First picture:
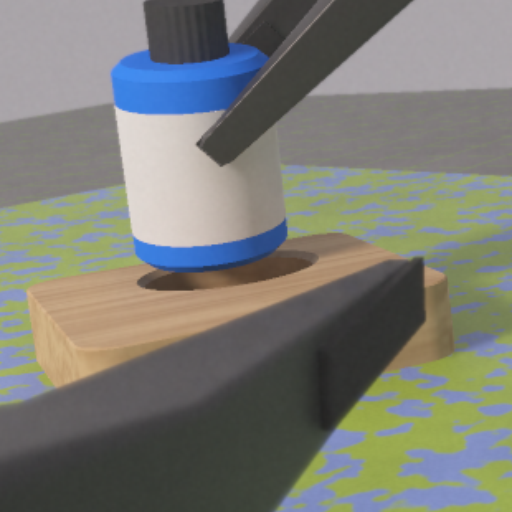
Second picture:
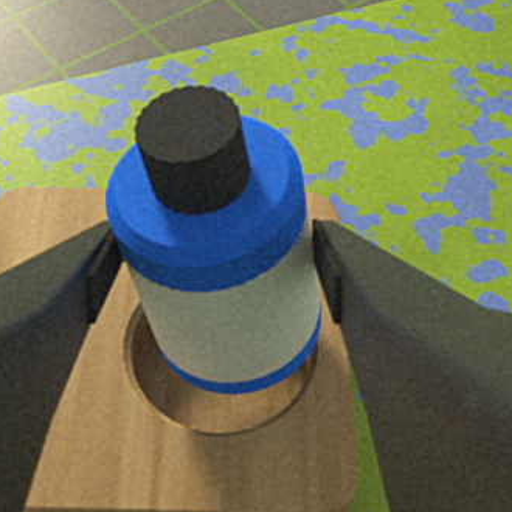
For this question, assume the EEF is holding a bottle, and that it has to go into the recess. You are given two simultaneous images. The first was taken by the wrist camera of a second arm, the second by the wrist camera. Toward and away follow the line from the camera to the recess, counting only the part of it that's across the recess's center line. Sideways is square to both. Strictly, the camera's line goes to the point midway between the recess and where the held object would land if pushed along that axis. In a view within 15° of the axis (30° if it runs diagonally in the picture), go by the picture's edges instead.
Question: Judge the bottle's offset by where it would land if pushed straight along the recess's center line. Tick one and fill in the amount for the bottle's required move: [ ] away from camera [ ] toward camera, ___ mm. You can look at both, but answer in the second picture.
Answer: Toward camera, 1.9 mm
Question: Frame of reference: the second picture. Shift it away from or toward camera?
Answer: Toward
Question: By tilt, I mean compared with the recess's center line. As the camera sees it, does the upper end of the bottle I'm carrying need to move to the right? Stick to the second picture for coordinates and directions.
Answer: Yes
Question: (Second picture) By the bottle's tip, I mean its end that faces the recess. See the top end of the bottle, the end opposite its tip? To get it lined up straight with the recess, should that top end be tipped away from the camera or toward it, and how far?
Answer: Toward the camera, 2 degrees.
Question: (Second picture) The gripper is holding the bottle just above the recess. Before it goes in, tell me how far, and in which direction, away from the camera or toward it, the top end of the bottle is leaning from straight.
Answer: 2 degrees, away from the camera
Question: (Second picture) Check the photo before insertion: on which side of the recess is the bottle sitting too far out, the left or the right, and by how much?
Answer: The right, 3.7 mm
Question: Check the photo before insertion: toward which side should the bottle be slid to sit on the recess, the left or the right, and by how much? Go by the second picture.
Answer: The left, 3.7 mm
